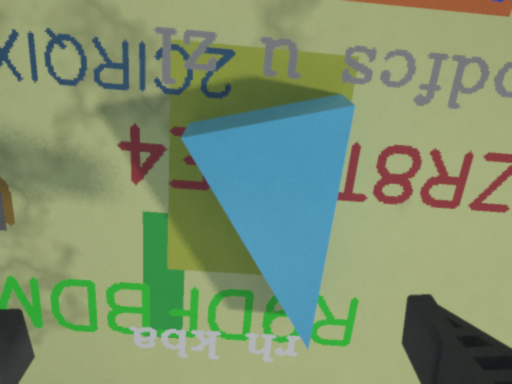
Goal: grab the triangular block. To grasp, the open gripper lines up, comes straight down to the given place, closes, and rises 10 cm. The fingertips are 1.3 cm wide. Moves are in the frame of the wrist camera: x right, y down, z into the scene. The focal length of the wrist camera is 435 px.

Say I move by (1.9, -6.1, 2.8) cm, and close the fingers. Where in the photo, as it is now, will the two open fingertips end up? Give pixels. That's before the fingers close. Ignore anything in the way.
(134, 114) and (432, 105)

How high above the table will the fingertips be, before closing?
1.4 cm

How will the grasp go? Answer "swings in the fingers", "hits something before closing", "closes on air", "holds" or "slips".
holds
